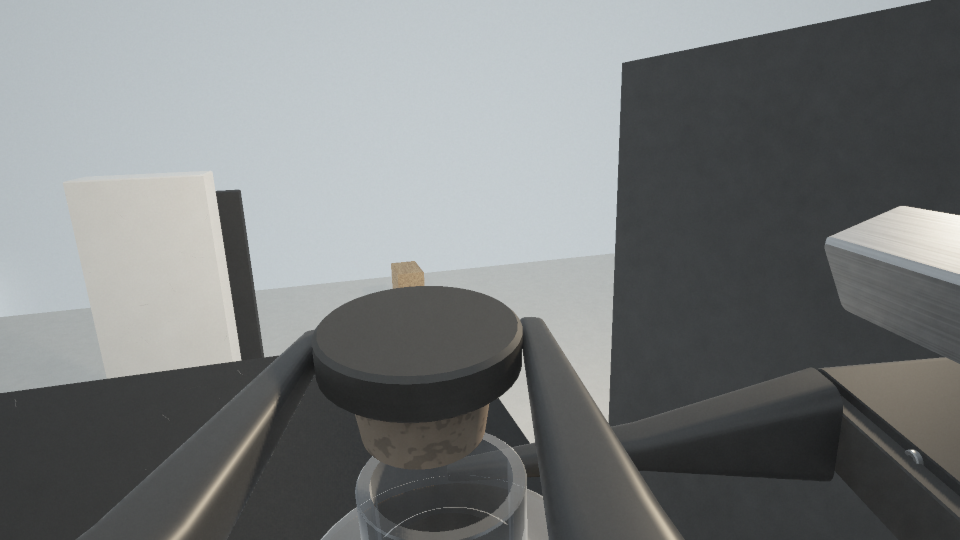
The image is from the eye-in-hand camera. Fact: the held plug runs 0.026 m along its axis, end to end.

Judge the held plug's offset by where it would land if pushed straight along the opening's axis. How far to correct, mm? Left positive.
-3.1 mm
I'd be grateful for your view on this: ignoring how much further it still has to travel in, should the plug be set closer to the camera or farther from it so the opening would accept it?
closer
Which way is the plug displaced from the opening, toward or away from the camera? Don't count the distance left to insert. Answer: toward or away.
away
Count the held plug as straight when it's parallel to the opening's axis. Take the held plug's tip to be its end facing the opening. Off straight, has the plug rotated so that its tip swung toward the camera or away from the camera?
Away from the camera
